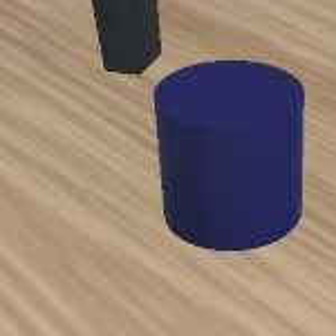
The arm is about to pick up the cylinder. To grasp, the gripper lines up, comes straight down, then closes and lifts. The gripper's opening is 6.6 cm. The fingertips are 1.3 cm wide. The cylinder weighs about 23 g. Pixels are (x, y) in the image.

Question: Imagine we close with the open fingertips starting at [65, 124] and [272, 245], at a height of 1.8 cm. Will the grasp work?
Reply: No
